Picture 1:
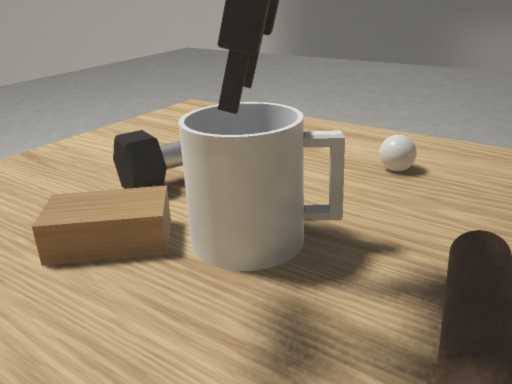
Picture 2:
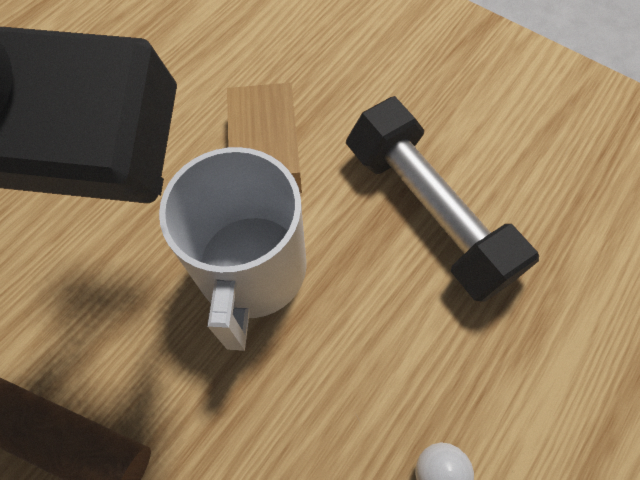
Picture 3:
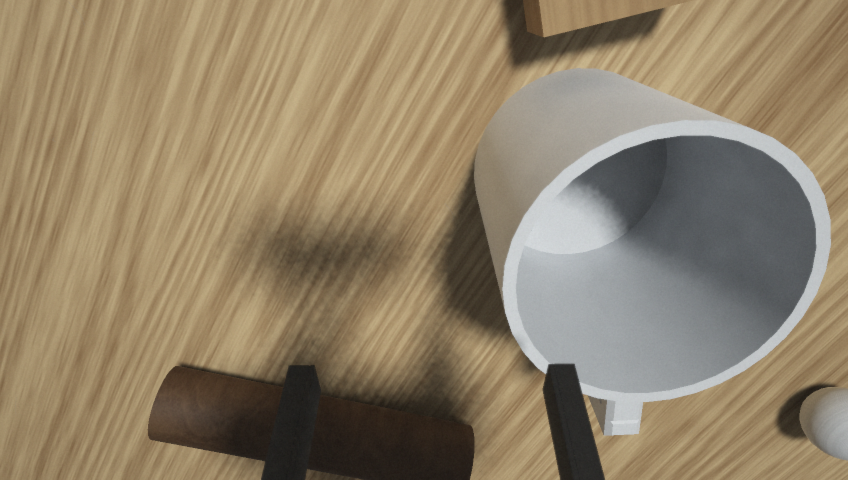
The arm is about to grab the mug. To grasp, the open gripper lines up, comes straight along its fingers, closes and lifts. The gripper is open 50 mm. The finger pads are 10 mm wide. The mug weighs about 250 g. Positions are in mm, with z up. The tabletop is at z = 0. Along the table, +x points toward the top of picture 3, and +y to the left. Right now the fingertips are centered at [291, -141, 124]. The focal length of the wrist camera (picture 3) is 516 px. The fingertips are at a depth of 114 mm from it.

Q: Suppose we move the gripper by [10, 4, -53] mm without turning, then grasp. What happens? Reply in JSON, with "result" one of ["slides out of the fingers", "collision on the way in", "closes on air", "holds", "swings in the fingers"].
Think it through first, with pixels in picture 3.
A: Open fingertips: [336, 234] and [500, 232]
Their height above the table: 70 mm
Way in: a finger hits the mug at [512, 305].
Answer: {"result": "collision on the way in"}
